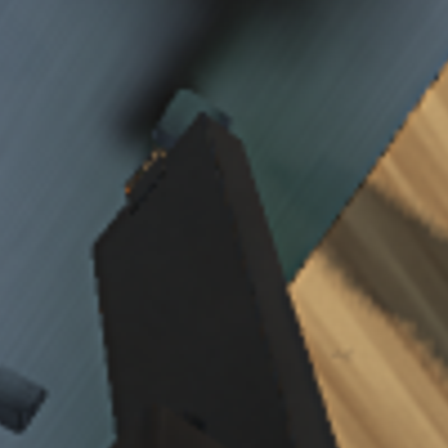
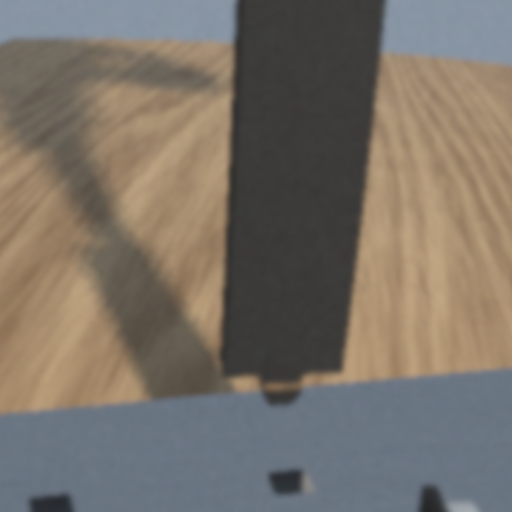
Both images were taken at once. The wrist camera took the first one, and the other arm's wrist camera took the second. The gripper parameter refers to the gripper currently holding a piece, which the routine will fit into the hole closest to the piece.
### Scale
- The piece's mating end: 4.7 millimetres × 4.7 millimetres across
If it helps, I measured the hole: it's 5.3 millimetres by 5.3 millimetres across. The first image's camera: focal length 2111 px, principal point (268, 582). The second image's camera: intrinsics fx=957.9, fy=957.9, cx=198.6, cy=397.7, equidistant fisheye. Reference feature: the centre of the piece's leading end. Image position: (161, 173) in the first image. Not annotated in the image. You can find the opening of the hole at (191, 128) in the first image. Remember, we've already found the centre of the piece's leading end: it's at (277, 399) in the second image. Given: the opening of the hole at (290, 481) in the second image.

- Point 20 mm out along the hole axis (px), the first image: (193, 201)
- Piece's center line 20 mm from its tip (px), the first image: (183, 273)
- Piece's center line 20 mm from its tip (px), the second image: (291, 251)
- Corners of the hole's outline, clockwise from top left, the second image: (264, 472), (304, 468), (316, 491), (276, 496)
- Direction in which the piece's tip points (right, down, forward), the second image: [-0.03, 0.81, 0.58]
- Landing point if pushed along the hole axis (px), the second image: (272, 475)
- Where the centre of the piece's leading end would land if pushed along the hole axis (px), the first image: (162, 134)
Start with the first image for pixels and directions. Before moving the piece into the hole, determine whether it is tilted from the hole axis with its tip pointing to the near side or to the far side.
Near side
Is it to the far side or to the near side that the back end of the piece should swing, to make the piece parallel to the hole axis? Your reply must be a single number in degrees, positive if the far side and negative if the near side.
-4
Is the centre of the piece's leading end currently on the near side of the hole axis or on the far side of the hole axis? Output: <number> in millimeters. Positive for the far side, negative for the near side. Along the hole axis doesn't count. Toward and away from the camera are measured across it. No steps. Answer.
0.5
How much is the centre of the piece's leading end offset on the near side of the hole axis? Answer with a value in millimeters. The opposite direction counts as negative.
-0.5
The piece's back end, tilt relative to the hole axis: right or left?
Right
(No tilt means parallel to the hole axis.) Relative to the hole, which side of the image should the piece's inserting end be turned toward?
Right
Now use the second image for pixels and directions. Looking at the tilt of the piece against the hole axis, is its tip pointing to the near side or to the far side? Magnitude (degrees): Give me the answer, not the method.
6° to the far side
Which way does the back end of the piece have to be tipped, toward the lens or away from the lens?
Away from the lens
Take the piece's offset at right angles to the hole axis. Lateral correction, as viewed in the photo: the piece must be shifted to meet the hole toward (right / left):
Right
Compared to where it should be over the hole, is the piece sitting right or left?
left
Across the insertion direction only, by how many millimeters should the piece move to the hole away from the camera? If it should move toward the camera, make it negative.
-1.2 mm
